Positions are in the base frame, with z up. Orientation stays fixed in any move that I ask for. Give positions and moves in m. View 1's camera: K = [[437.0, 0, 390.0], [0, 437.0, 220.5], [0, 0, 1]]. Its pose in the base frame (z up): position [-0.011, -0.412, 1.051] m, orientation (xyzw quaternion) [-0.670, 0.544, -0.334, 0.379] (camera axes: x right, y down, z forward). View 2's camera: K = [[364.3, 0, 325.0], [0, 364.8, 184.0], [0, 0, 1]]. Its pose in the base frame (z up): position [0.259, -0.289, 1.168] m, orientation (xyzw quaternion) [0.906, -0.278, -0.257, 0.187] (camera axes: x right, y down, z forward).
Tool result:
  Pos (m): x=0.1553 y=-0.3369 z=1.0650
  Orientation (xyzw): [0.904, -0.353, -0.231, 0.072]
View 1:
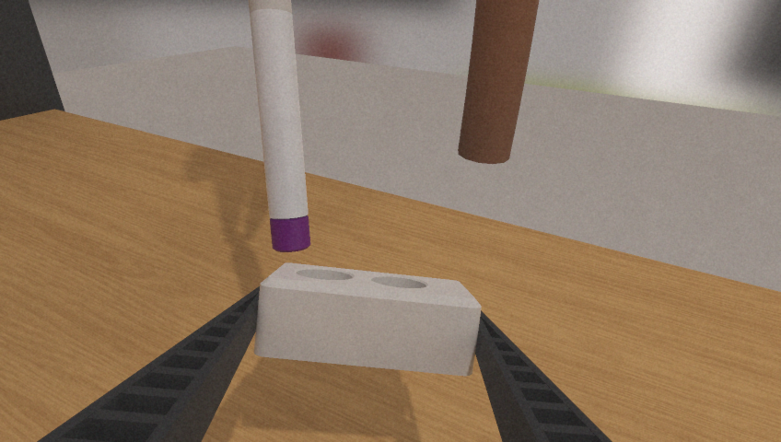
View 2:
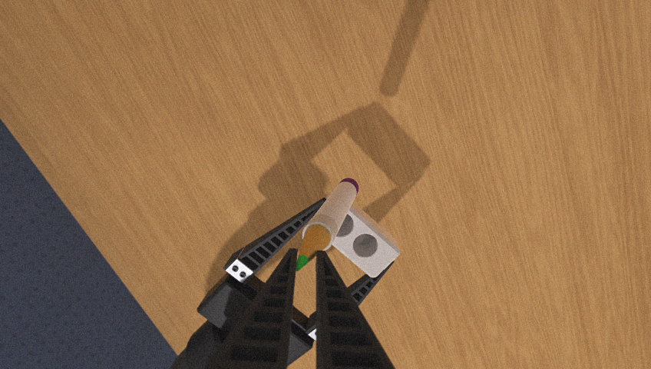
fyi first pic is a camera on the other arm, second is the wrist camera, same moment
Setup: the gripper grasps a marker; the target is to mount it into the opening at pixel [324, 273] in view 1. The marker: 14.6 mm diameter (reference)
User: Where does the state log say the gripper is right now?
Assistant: x=0.1553 y=-0.3369 z=1.0650

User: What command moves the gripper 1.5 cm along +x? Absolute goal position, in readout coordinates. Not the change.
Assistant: x=0.1703 y=-0.3369 z=1.0650

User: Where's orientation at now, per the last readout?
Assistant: [0.904, -0.353, -0.231, 0.072]
